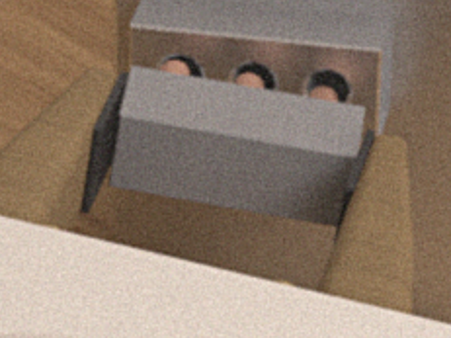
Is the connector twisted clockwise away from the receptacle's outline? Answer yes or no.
Yes
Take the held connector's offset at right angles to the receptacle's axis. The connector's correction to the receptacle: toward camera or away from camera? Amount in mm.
Away from camera, 1.3 mm.
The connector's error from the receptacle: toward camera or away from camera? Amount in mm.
Toward camera, 1.3 mm.
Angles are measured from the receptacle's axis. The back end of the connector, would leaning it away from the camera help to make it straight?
Yes
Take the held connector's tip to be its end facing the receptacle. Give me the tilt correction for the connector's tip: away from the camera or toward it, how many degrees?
Toward the camera, 2°
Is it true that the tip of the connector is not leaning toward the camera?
Yes
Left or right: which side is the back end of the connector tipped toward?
Right
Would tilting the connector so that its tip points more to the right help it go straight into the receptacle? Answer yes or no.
yes
